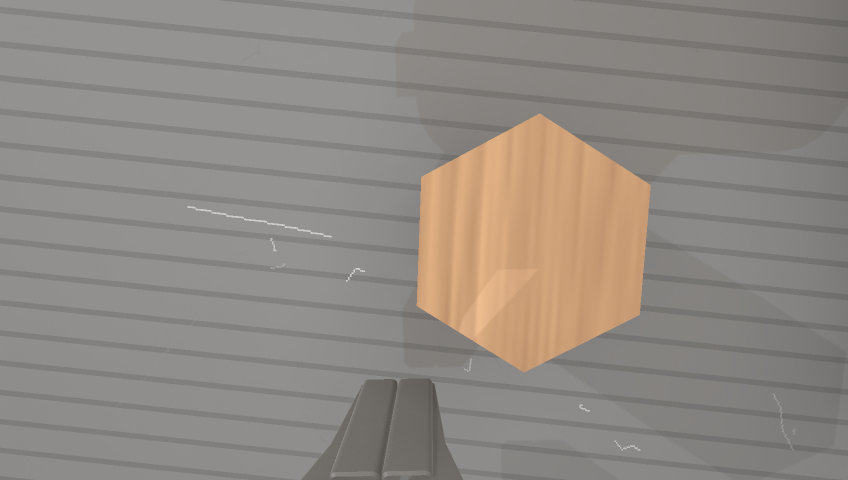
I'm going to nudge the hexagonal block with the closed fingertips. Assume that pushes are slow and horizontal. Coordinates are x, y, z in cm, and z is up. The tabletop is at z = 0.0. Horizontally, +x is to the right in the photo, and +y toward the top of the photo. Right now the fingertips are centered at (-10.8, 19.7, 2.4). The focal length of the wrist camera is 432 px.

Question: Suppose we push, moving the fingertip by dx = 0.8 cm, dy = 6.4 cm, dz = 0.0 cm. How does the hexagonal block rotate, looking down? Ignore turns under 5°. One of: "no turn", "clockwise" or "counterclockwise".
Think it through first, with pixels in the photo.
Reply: The push goes from (399, 416) to (429, 173).
In the photo, it goes mostly up.
The center of mass is at (512, 237).
The push's line passes left of the center of mass.
Pushing up, left of the center of mass, turns it clockwise.
Answer: clockwise
